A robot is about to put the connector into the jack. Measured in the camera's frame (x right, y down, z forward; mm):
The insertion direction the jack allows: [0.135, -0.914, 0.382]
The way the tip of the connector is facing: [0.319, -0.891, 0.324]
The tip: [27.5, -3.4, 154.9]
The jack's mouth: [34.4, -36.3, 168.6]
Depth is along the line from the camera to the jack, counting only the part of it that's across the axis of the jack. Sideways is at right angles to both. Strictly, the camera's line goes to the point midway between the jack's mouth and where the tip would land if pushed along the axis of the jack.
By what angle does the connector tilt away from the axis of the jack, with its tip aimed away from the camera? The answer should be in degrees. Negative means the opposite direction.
-1
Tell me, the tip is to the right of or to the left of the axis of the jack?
Left
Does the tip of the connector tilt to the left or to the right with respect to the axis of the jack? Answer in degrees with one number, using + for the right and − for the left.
+11
